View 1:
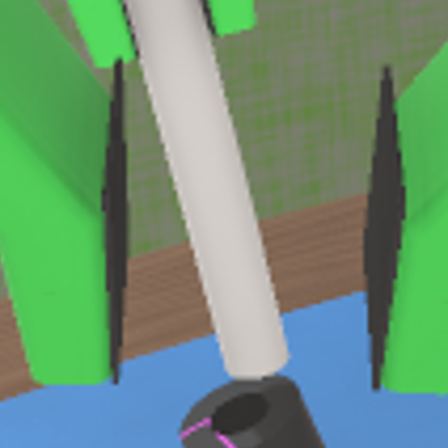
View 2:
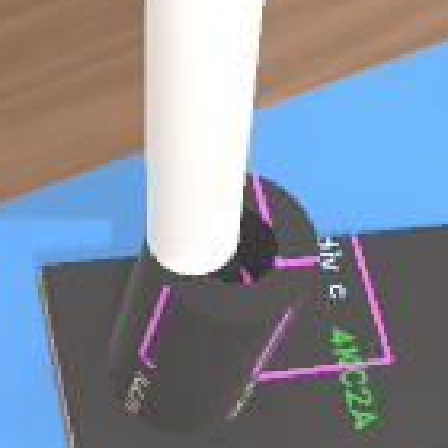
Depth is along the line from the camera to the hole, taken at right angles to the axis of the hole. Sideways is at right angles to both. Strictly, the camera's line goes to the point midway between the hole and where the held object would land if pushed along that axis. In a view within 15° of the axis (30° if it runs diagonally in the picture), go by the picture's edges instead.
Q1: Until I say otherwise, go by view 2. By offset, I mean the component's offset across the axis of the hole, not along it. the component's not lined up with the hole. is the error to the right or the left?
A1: to the left
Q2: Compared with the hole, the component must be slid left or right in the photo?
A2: Right
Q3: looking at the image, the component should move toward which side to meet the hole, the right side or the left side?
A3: the right side
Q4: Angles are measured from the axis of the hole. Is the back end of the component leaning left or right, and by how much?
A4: Left, 9°
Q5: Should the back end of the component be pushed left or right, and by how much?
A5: Right, 9°
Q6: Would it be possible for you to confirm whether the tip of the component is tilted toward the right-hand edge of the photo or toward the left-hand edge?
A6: It is tilted toward the right-hand edge.
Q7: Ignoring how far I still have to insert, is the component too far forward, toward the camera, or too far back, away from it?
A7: It's too far forward.
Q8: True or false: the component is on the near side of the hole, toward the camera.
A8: True
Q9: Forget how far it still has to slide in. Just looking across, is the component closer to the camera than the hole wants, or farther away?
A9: closer
